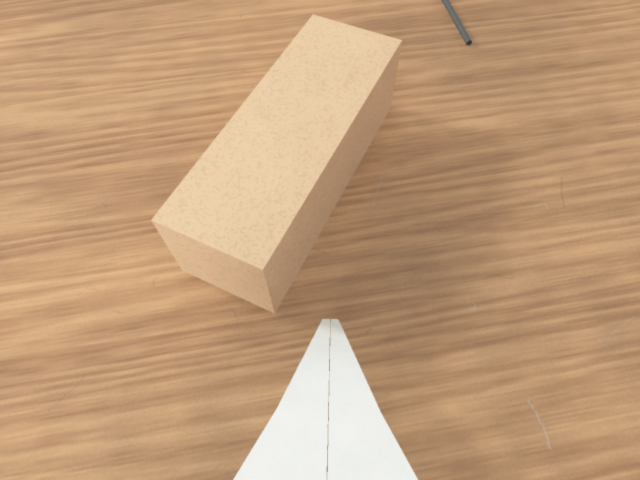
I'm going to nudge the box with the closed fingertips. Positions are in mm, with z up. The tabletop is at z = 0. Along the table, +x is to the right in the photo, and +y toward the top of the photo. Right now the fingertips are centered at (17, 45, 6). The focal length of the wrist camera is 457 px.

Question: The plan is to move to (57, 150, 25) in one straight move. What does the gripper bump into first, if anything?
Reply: Nothing
